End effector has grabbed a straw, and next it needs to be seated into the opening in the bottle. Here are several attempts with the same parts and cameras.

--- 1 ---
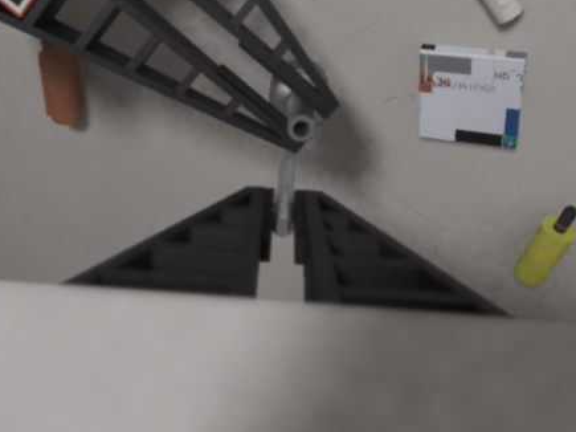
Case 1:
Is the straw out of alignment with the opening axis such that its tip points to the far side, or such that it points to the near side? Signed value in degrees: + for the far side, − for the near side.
7

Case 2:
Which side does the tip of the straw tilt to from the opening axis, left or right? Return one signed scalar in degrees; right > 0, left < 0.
0
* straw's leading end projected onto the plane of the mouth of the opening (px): (287, 155)
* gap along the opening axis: 0.0026 m

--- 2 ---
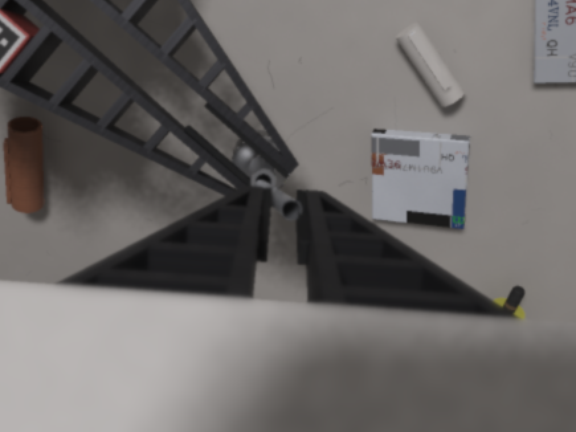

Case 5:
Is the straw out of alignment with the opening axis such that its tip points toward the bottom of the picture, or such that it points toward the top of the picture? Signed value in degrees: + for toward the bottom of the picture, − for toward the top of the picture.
6

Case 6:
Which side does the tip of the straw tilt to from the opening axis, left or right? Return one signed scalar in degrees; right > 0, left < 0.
-4
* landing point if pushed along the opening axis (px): (260, 181)

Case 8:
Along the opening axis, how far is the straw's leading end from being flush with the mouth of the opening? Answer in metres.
Unclear when looking along the axis: about 0.0000 to 0.0260 m. A side view would help.

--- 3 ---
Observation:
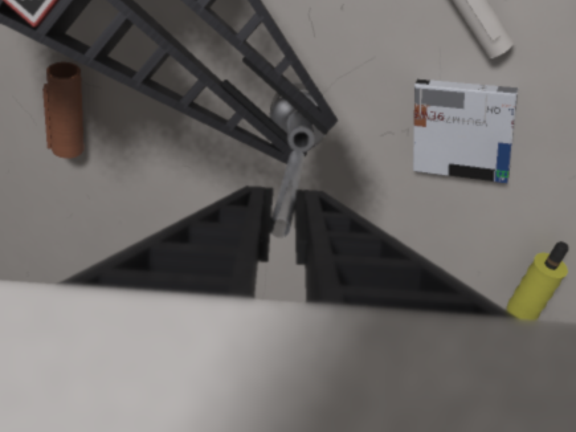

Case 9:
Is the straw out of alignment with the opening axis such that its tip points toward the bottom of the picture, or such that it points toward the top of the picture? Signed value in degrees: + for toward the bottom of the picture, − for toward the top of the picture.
1

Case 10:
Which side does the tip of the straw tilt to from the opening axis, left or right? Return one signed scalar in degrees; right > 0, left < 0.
4
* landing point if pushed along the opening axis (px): (296, 151)

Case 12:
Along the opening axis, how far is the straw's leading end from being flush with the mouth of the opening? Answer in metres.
Unclear when looking along the axis: about 0.0000 to 0.0230 m. A side view would help.

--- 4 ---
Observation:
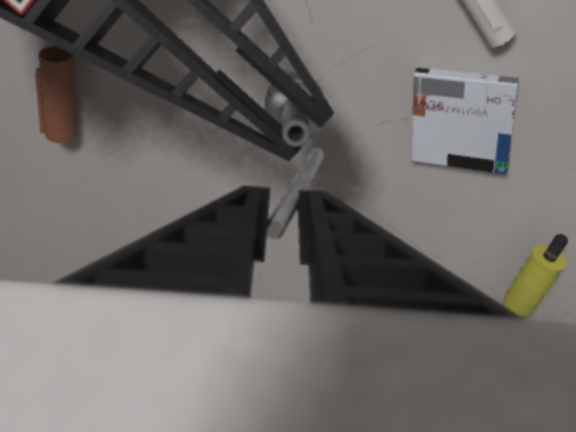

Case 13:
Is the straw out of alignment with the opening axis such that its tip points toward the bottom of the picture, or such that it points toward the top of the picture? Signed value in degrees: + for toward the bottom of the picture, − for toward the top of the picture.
1

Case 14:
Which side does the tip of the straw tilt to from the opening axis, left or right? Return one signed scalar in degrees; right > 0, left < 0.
9
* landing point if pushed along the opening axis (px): (315, 152)

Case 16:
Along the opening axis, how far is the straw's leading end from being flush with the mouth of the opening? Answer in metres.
Unclear when looking along the axis: about 0.0000 to 0.0170 m. A side view would help.

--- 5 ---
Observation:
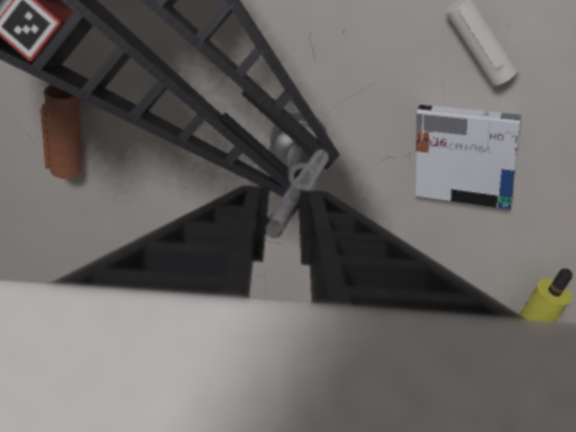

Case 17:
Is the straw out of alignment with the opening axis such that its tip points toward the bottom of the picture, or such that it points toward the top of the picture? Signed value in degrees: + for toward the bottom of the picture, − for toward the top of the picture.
0

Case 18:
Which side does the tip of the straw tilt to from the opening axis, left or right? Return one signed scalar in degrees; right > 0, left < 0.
11
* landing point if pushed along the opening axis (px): (320, 155)

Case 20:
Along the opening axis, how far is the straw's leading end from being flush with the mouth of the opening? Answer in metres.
Unclear when looking along the axis: about 0.0000 to 0.0160 m. A side view would help.

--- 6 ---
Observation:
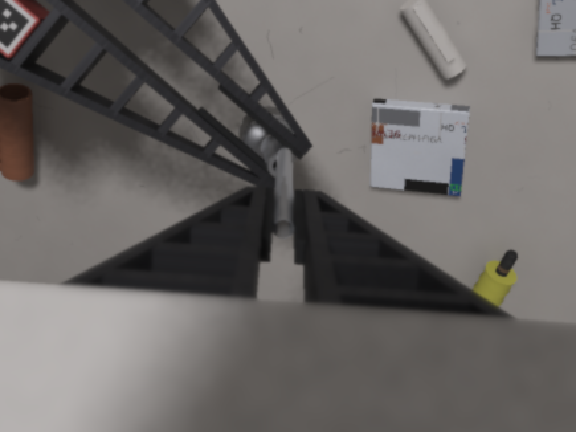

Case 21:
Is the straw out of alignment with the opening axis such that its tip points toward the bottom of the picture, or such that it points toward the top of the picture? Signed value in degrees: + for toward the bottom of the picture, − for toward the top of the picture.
0

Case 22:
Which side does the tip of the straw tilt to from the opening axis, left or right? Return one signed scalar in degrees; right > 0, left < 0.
6
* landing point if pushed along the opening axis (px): (280, 147)

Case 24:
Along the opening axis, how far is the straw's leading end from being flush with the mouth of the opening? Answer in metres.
Unclear when looking along the axis: about 0.0000 to 0.0270 m. A side view would help.

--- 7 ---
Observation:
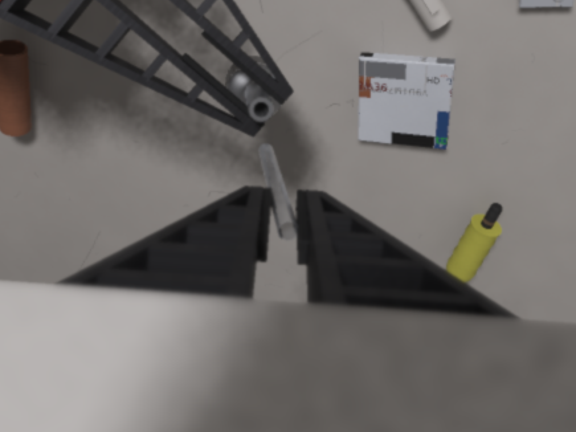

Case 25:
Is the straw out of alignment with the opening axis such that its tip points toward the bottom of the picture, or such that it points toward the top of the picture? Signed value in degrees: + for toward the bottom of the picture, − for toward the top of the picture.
0

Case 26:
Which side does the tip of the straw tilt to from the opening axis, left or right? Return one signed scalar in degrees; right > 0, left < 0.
0
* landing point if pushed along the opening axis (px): (261, 133)

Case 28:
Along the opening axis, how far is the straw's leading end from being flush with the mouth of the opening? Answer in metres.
Unclear when looking along the axis: about 0.0120 to 0.0400 m. A side view would help.

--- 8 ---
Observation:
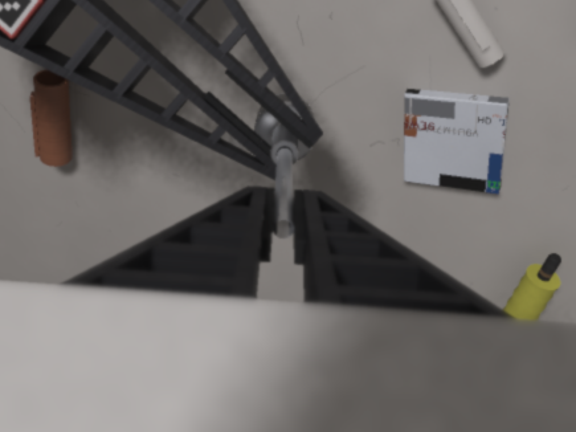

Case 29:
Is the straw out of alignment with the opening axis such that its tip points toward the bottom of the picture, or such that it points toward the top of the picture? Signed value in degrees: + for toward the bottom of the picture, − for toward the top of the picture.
0

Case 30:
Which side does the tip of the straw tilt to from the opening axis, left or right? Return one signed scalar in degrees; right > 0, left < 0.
0
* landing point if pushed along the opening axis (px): (284, 154)

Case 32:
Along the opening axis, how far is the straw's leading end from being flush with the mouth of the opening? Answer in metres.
Unclear when looking along the axis: about 0.0000 to 0.0160 m. A side view would help.
